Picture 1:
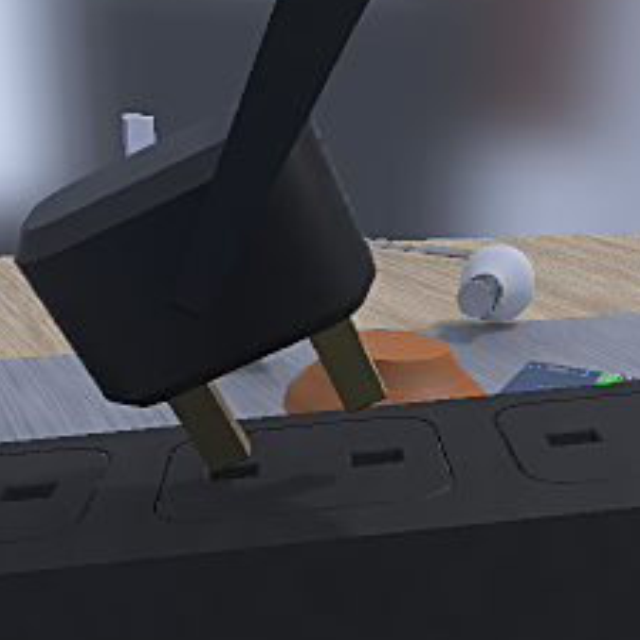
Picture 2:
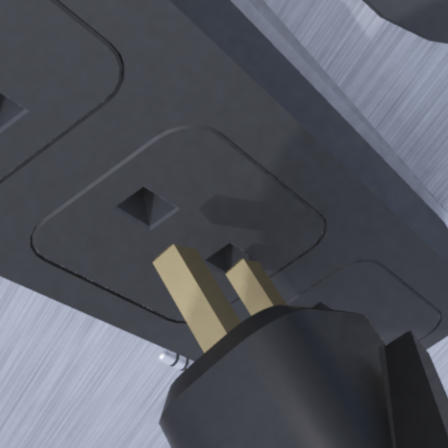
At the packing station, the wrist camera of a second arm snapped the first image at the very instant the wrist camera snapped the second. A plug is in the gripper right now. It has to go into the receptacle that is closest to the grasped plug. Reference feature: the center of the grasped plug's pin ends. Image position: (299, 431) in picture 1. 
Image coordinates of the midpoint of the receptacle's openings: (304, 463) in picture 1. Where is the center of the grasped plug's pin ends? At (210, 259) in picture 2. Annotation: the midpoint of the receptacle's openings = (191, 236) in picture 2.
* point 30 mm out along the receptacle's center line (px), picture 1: (280, 265)
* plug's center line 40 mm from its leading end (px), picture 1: (159, 176)
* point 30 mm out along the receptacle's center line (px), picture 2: (235, 410)
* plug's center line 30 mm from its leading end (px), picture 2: (317, 434)
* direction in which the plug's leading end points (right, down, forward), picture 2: [-0.56, -0.68, 0.47]
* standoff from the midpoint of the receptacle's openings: 6.1 mm
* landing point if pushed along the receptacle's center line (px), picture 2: (202, 229)
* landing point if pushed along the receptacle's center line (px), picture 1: (303, 469)
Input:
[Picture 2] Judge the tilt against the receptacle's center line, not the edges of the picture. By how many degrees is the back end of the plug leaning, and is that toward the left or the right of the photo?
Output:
16°, toward the right.
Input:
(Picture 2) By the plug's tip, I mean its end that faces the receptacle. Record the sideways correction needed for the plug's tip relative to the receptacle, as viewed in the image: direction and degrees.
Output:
Right, 16°
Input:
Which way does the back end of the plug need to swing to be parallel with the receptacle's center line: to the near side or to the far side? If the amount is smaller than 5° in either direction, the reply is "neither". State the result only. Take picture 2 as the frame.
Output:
near side
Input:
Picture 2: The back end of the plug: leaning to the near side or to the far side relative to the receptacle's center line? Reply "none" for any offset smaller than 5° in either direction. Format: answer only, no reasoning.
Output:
far side
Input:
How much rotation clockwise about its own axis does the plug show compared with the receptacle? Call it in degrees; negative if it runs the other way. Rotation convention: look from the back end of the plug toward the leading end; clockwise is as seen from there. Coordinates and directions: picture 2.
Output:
0
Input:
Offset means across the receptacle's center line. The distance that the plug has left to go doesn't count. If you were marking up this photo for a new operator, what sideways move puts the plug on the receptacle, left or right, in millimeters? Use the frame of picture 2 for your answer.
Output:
Left, 1.9 mm
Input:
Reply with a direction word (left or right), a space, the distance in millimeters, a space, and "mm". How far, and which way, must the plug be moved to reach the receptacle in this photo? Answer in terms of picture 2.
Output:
left 1.9 mm
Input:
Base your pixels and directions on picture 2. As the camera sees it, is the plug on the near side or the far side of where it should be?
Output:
the near side
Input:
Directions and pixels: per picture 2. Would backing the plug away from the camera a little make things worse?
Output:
No
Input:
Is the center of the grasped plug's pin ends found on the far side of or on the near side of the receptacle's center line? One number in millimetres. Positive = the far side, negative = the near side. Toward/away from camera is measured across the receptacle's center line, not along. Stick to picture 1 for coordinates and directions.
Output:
-2.1
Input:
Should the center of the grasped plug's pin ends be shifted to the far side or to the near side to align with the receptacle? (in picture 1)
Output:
far side
